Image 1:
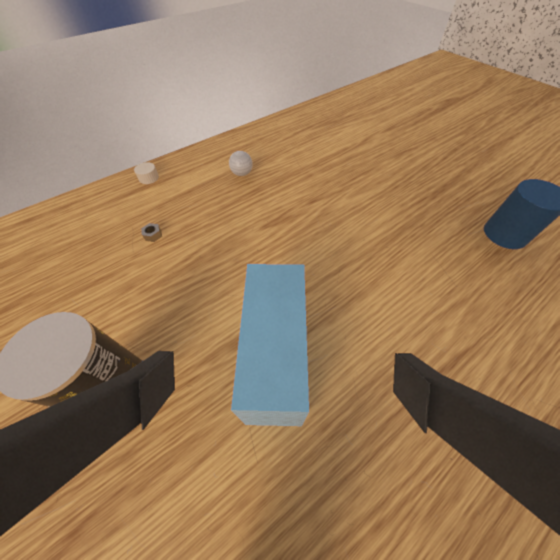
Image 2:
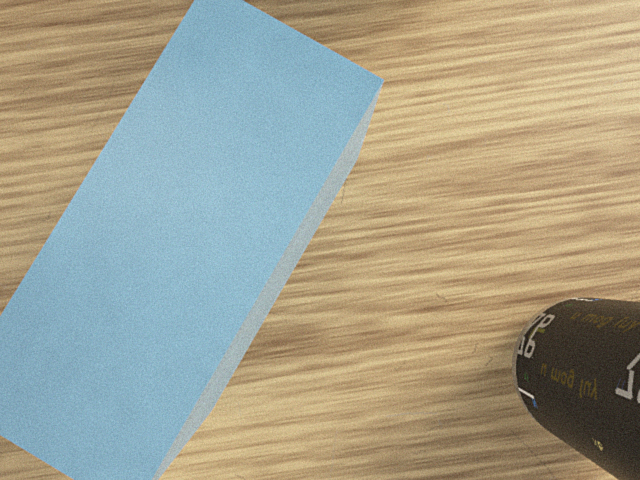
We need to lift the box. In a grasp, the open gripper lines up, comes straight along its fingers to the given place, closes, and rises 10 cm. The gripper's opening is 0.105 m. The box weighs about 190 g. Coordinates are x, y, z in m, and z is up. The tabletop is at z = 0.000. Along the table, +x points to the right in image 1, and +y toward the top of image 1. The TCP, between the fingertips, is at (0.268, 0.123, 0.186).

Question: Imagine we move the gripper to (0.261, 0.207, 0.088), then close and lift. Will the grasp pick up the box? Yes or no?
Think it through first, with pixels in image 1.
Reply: Open fingertips: (220, 308) and (331, 309)
Their height above the table: 0.088 m
Way in: clear.
The fingers overlap it by 0.020 m from their tips.
Width at the pads: 0.057 m
Once gripped, the pads press on it head-on.
Weight: about 190 g
Center of mass: (274, 345)
The pads can hold that.
Answer: Yes

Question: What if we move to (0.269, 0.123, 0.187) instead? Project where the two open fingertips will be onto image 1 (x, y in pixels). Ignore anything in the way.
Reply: (176, 370) and (396, 372)

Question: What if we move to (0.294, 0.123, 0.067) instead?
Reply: (252, 409) and (377, 411)

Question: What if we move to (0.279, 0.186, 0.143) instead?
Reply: (227, 299) and (369, 300)

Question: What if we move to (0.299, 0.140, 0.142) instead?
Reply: (251, 362) and (413, 363)
